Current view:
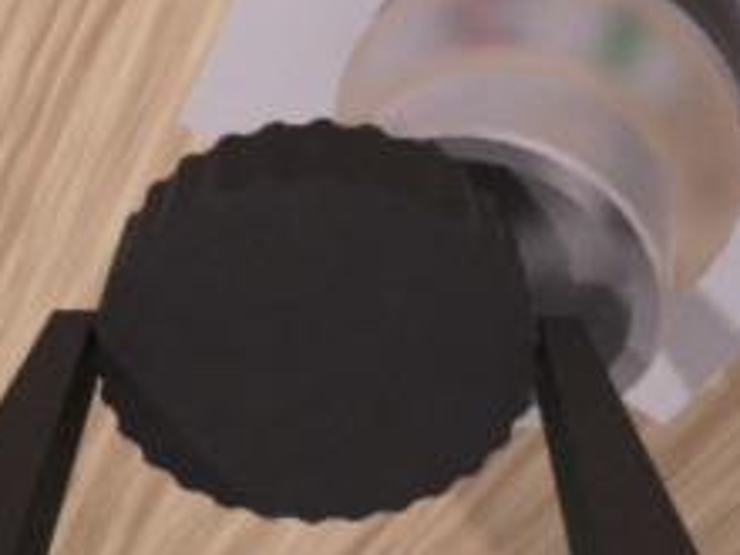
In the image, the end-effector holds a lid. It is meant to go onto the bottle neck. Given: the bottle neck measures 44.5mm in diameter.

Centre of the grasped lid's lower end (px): (318, 298)
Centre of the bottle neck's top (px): (479, 289)
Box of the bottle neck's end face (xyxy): [317, 136, 660, 426]
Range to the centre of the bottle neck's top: 13.4 cm
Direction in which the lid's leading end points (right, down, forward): [0.01, -0.45, 0.90]
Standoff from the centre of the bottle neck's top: 8.2 mm
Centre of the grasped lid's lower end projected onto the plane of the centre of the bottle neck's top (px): (340, 260)
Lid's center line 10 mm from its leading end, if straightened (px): (288, 351)
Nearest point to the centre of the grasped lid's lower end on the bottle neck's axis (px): (465, 331)
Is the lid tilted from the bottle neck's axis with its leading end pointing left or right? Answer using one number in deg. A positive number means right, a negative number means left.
-18
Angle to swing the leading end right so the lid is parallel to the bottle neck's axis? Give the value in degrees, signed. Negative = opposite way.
18
